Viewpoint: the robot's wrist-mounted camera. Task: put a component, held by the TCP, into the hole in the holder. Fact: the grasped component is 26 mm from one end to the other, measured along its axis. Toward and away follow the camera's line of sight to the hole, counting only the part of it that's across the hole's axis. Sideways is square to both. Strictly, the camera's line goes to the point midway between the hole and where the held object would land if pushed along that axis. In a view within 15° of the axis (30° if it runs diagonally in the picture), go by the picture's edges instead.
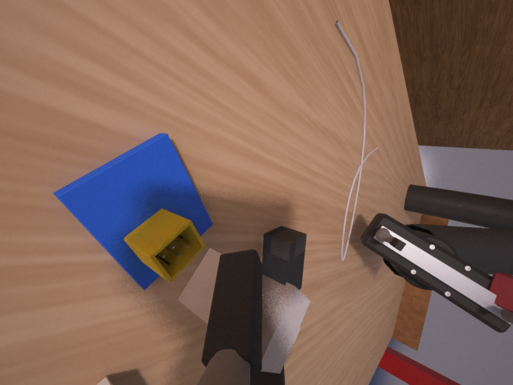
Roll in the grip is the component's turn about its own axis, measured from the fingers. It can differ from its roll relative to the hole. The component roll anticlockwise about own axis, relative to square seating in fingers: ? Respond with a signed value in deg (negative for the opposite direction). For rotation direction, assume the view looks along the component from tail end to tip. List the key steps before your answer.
Across its tip, its midline runs from [190, 304] to [220, 255]
Square in the fingers, that would run from [186, 301] to [223, 259]
So it's rolled about 17° anticlockwise
So: +17

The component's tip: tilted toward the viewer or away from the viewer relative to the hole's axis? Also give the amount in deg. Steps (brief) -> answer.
If it were straight, the component would be seen about 49° from end-on
It's seen about 49° from end-on
Its tail end leans 49 - 49 = 0°
So: 0°

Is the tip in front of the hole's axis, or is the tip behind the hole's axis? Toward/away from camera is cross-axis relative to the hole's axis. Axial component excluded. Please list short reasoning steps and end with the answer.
Tip at [205, 279], hole at [180, 251]
Gap along the axis ≈ 20.2 mm
Pushed straight in, it lands at [165, 253]
Its miss has a component of 11.0 px toward the viewer
Scale that way ≈ 2.36 px/mm
Offset = 11.0 / 2.36 = 4.7 mm
So: in front

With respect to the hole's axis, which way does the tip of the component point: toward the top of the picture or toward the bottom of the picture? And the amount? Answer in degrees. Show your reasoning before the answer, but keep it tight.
Tip at [205, 279]
20 mm back along its center line: [264, 316]
If it were straight, that would be at [264, 316]
The difference has a component of 0.0 px toward the bottom of the picture
At about 5.01 px/mm, that's 0.0 / 5.01 = 0.0 mm
Its tail end leans asin(0.0 / 20) = 0° that way
So: 0°

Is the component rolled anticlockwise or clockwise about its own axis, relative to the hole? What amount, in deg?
anticlockwise, 17°

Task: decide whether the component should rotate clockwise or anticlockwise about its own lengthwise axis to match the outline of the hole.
clockwise

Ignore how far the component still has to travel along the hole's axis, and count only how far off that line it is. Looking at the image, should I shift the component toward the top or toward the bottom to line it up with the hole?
Shift it toward the top of the image.

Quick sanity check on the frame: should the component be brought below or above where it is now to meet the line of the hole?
Above

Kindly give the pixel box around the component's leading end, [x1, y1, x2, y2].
[176, 247, 229, 309]

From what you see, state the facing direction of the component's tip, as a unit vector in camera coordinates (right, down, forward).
[-0.77, -0.18, 0.61]
